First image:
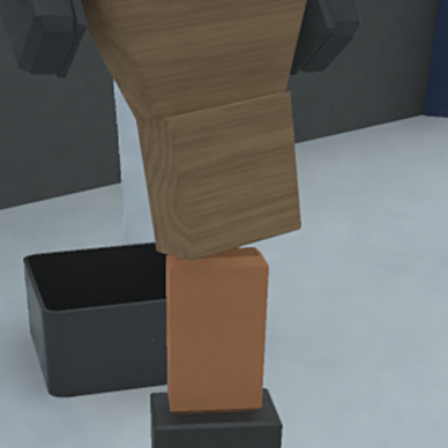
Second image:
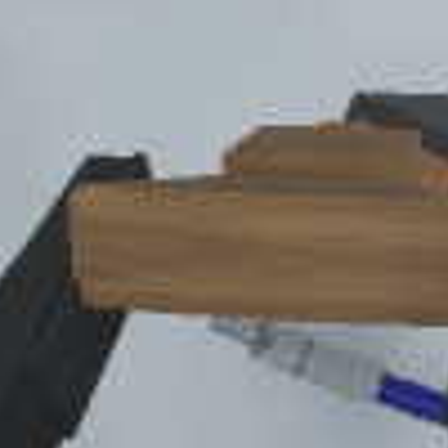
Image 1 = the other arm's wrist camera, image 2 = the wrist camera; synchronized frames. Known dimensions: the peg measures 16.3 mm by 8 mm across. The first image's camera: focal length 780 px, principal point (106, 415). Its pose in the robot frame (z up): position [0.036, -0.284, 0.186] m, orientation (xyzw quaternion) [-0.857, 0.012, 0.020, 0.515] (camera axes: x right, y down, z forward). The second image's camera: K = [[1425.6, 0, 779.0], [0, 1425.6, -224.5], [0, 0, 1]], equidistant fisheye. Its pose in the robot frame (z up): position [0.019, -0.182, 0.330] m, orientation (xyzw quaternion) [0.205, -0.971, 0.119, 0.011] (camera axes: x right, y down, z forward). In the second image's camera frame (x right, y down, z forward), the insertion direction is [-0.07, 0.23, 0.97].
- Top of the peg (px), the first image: (216, 253)
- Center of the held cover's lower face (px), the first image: (228, 240)
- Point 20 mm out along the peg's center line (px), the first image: (218, 127)
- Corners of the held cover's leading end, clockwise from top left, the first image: (154, 251), (260, 222), (304, 228), (191, 261)
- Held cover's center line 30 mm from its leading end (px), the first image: (204, 45)
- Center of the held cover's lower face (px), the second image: (339, 176)
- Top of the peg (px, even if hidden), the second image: (359, 177)
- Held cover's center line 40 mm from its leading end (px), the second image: (284, 246)
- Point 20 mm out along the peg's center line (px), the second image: (321, 185)
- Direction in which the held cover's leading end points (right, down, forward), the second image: [-0.16, 0.10, 0.98]
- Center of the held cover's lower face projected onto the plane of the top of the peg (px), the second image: (343, 176)
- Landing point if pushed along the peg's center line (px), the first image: (227, 251)
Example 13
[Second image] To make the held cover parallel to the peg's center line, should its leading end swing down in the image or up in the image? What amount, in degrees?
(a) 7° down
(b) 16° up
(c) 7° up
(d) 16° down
a
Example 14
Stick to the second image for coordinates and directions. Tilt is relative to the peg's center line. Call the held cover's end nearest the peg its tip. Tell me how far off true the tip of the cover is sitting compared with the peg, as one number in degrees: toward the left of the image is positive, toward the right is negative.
5°
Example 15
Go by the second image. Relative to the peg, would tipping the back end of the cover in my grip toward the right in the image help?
No
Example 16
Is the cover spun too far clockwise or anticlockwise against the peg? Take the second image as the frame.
anticlockwise
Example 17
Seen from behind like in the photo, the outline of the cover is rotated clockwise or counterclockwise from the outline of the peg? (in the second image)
counterclockwise
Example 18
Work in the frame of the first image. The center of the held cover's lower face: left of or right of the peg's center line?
Right
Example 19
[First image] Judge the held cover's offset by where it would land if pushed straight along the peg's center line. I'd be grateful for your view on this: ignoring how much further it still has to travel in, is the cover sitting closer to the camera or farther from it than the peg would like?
farther
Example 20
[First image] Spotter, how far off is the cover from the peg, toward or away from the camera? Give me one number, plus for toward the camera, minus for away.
-1 mm
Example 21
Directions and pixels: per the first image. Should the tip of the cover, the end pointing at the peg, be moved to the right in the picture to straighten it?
No
